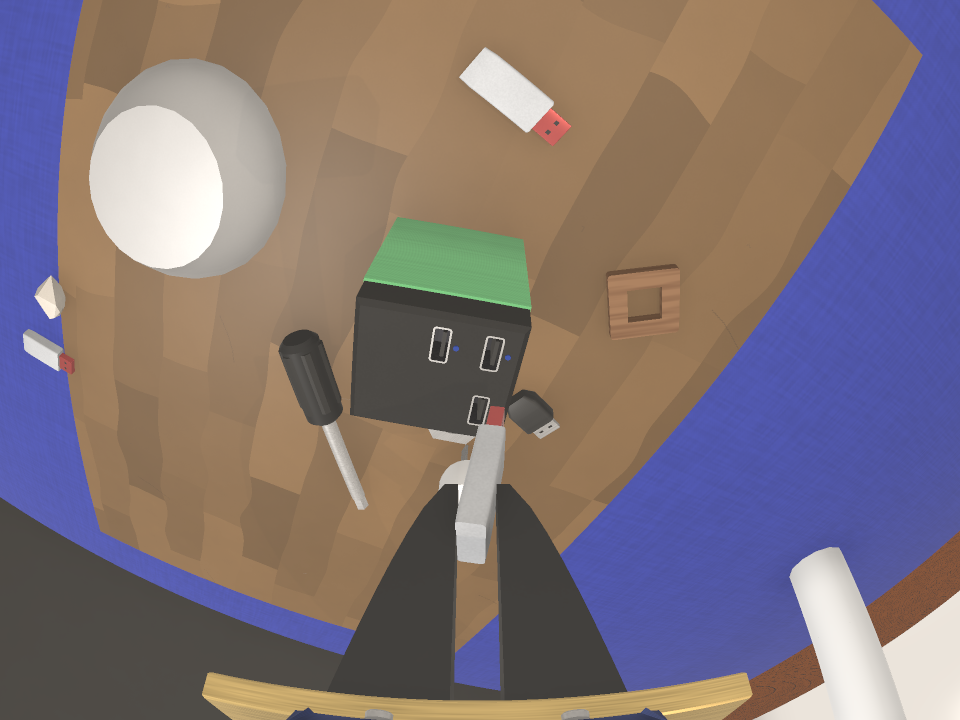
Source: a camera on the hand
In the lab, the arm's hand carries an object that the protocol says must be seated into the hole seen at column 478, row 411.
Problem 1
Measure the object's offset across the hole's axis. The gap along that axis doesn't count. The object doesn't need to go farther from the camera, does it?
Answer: Yes, it does.
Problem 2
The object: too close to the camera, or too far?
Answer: Too close
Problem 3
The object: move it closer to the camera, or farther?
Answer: Farther
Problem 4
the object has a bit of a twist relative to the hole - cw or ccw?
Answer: ccw
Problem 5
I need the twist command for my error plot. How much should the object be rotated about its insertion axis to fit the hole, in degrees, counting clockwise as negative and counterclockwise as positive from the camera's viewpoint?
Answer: -10.4°
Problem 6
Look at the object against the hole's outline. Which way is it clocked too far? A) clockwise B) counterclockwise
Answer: B
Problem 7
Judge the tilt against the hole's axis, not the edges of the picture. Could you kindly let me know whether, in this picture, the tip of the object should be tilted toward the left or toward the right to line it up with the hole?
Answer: The tip should be tilted toward the left.
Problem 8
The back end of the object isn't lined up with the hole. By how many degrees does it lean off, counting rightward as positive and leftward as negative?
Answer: -7.3°
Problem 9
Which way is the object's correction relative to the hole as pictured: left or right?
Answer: Left
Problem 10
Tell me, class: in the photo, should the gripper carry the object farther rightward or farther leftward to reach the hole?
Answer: It should carry it farther leftward.
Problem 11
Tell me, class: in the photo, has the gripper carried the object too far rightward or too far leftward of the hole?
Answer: It has carried it too far rightward.
